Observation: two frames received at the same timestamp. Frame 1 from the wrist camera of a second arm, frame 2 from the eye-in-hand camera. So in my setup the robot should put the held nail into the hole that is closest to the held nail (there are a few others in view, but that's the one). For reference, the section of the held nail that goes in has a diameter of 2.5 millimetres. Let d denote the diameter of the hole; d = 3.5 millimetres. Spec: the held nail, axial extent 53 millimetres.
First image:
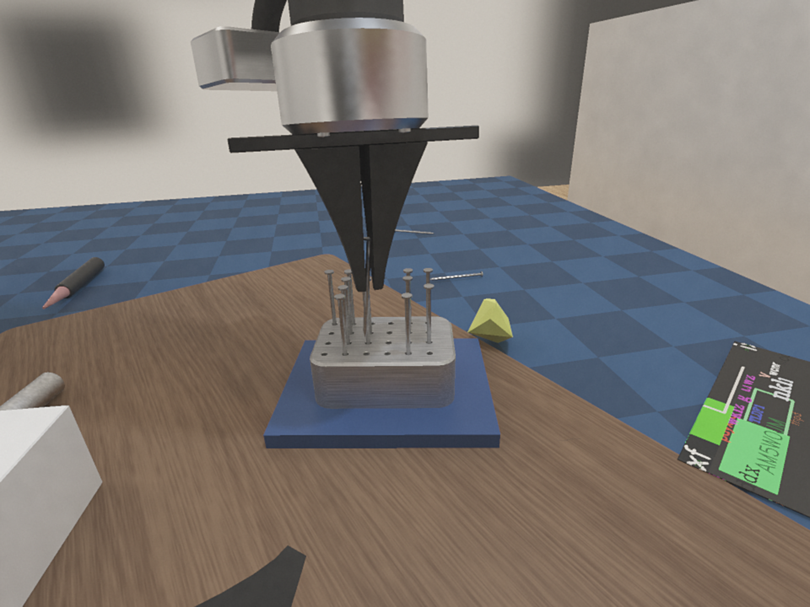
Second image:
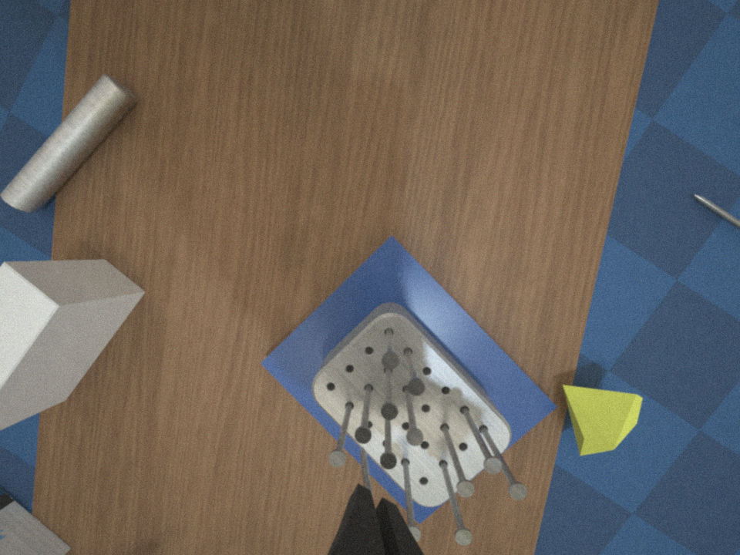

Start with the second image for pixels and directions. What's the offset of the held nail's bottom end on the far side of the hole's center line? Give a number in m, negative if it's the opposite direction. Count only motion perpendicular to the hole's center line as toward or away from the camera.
0.0023
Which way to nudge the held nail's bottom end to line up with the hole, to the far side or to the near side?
near side
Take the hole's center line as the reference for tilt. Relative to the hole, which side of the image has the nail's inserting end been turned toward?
Left
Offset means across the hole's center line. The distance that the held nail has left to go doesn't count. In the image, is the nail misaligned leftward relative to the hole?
Yes
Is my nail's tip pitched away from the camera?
Yes.
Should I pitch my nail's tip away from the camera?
No.
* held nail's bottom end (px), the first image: (365, 336)
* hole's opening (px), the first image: (366, 353)
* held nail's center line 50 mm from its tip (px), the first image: (368, 244)
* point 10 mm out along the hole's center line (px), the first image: (365, 337)
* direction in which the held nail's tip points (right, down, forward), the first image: [-0.07, 0.94, 0.33]
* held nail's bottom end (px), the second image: (362, 446)
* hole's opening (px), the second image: (368, 424)
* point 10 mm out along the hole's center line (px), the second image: (366, 438)
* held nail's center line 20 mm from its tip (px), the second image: (366, 482)
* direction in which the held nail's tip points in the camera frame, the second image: [-0.10, -0.06, 0.99]
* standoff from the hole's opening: 0.0122 m
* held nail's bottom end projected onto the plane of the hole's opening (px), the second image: (364, 429)
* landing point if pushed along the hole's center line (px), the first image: (366, 356)
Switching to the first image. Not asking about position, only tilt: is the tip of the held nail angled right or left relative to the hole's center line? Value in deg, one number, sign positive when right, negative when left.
-6
